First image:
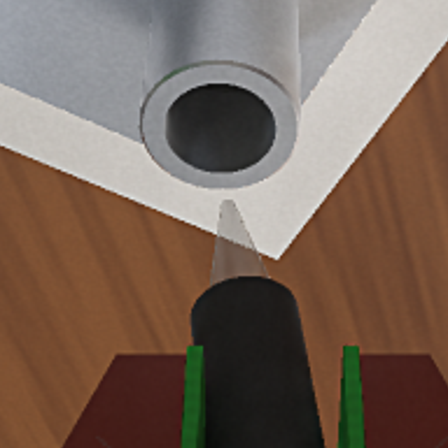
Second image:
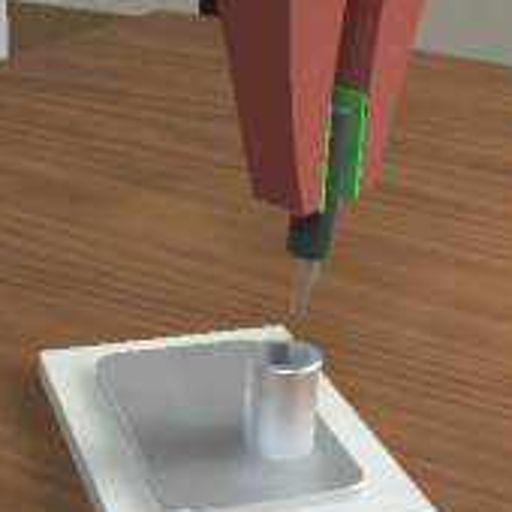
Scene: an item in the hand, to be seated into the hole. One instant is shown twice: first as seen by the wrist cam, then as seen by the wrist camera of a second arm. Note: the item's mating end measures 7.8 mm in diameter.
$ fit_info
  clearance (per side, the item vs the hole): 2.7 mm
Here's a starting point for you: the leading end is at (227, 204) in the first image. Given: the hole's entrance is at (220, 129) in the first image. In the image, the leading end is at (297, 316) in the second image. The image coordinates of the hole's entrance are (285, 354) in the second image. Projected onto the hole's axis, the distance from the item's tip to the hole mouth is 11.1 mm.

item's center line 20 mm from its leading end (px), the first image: (246, 330)
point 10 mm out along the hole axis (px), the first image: (217, 183)
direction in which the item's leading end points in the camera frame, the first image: [-0.12, -0.69, 0.71]
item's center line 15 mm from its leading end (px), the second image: (306, 261)
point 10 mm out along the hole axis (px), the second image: (287, 319)
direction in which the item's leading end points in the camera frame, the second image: [-0.11, 0.92, 0.37]
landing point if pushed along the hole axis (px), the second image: (294, 355)
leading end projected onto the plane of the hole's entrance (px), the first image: (230, 143)
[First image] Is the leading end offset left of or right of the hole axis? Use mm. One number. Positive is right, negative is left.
1.3
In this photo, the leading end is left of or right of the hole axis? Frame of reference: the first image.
right
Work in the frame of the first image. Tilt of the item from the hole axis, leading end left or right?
left
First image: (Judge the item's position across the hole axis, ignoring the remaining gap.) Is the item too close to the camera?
No.
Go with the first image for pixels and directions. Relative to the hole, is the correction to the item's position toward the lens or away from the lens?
Toward the lens
